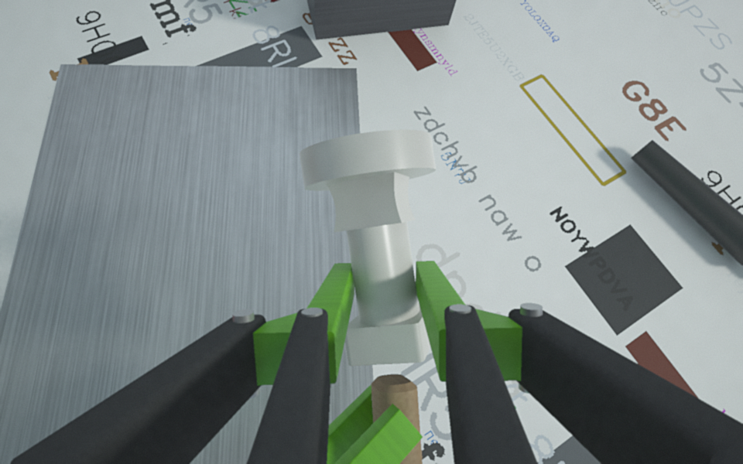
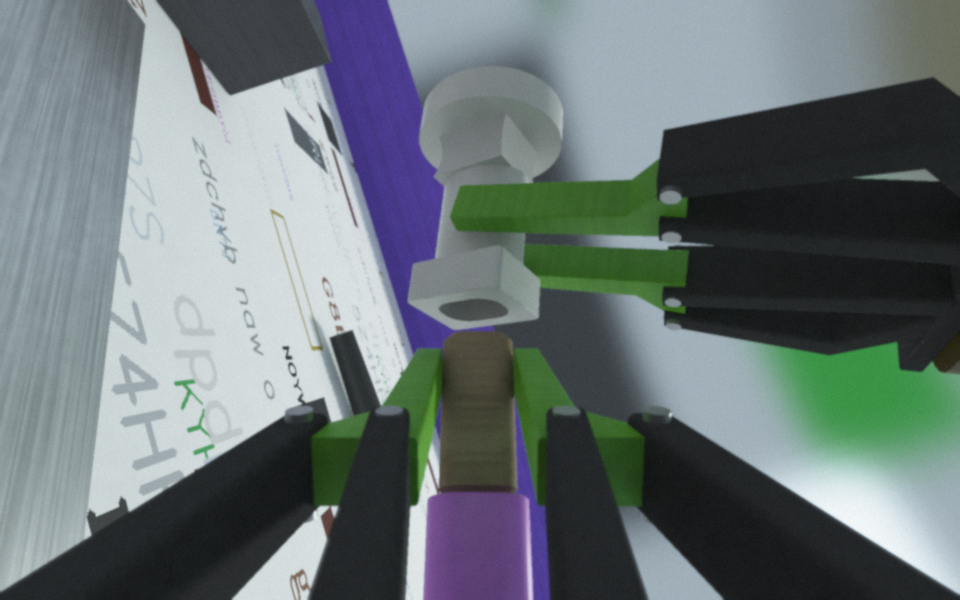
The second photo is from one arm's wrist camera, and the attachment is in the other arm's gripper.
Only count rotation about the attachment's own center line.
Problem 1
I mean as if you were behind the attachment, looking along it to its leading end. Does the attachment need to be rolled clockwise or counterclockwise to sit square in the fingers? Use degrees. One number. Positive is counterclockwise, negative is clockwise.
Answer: 14

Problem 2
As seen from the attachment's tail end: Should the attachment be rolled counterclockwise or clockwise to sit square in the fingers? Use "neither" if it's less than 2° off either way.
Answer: counterclockwise

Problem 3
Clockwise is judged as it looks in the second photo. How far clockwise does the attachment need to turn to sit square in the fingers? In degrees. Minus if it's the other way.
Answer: 14

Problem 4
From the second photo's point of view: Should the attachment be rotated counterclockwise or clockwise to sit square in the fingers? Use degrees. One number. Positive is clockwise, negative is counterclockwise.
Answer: 14
